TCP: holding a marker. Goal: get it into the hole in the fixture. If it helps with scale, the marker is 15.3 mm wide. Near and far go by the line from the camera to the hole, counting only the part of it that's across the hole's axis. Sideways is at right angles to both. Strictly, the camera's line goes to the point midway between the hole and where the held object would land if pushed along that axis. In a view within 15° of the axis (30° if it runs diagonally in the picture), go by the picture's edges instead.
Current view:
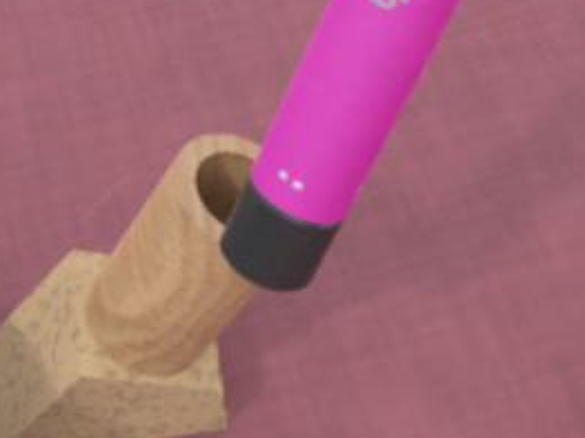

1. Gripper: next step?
Swing the marker's rear end 10.8° right and 12.4° toward the camera, pivoting on its leading end. Shift the marker 9.2 mm left and 10.9 mm away from the camera. Then push it straight in.
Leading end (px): [264, 262]
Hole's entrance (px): [242, 193]
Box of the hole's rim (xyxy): [194, 151, 288, 236]
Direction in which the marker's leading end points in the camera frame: [-0.41, 0.72, 0.56]
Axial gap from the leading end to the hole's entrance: 2.3 mm
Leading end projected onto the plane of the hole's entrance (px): [258, 270]
